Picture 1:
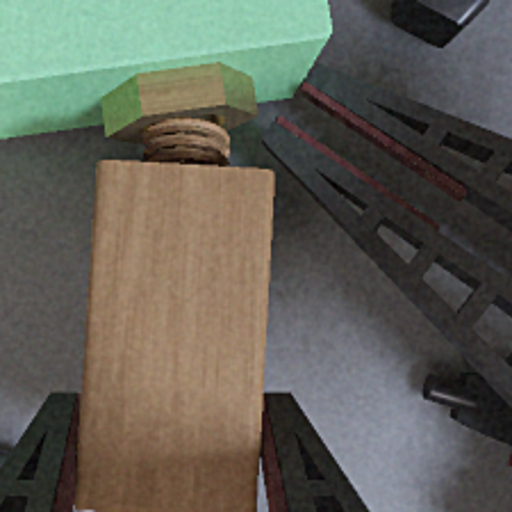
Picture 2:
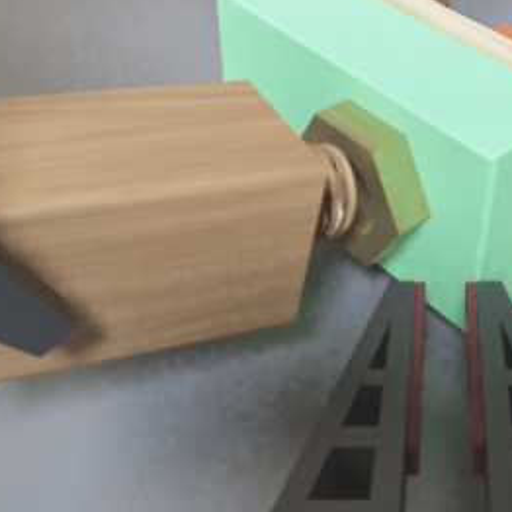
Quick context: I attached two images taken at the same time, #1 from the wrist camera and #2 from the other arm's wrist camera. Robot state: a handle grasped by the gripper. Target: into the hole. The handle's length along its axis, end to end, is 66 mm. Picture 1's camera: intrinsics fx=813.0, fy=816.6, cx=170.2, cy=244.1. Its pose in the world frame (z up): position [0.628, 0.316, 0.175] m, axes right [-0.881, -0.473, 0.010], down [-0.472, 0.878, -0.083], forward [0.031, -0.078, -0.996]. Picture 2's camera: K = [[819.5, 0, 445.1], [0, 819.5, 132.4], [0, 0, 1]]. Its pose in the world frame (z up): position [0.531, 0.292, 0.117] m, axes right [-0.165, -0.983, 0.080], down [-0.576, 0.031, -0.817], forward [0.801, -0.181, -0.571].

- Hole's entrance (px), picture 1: (182, 126)
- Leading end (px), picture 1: (187, 136)
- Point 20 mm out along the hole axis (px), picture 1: (198, 233)
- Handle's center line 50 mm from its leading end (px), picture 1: (171, 414)
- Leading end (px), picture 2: (333, 189)
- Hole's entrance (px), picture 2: (341, 191)
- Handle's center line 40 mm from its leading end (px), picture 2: (80, 224)
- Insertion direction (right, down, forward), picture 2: [0.69, -0.37, 0.62]
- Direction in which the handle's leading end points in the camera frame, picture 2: [0.79, -0.08, 0.61]
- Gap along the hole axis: 2 mm
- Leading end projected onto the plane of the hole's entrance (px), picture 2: (343, 184)
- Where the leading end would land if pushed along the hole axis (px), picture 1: (185, 123)

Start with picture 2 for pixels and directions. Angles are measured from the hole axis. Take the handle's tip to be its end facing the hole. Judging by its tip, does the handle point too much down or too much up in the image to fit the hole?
down

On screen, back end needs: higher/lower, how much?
Lower, 17°

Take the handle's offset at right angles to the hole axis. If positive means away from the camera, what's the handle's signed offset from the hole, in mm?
-2 mm

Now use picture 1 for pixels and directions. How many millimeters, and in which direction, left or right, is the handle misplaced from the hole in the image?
1 mm, right

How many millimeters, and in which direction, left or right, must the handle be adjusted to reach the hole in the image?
1 mm, left
